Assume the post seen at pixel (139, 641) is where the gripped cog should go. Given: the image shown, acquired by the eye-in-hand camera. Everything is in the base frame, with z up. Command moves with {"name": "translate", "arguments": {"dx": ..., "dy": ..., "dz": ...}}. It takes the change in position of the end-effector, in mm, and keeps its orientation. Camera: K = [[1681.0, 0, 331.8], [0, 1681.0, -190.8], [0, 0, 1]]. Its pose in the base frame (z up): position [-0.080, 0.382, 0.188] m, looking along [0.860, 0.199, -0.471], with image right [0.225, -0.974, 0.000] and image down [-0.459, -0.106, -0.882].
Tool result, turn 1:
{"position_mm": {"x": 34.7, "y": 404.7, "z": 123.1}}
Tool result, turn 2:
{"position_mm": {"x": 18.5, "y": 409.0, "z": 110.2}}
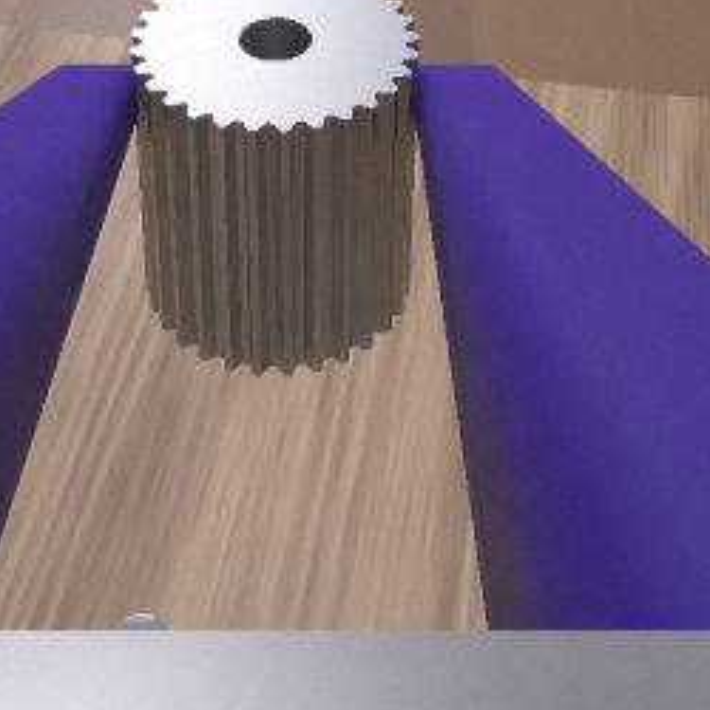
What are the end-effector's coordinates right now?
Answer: {"x": 18.5, "y": 409.0, "z": 110.2}

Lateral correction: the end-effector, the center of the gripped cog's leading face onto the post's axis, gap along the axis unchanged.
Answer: {"name": "translate", "arguments": {"dx": -14.1, "dy": 8.1, "dz": 0.0}}

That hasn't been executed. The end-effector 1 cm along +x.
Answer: {"name": "translate", "arguments": {"dx": 10.0, "dy": 0.0, "dz": 0.0}}

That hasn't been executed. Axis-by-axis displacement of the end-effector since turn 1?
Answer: {"x": -16.2, "y": 4.3, "z": -12.9}
